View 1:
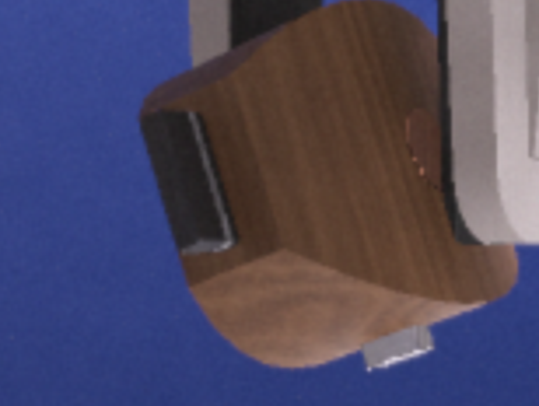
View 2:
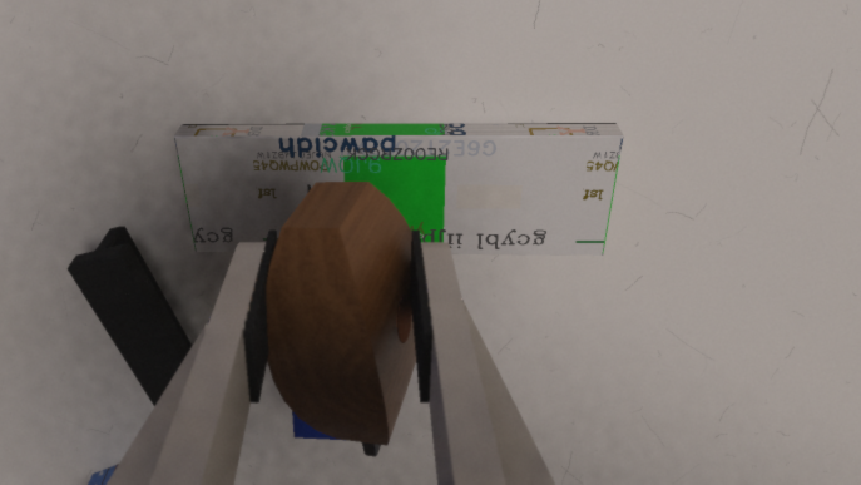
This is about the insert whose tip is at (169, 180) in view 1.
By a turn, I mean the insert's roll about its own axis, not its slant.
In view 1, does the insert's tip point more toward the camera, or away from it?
toward
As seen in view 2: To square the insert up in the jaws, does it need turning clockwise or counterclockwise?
counterclockwise
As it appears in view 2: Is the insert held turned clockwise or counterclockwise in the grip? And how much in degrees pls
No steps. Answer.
clockwise, 18°
